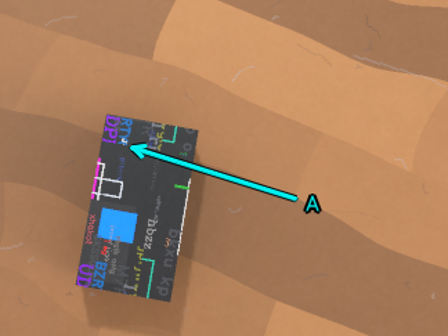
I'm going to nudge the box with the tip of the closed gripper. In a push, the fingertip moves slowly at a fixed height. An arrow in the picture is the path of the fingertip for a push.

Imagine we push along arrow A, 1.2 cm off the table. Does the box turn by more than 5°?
Yes
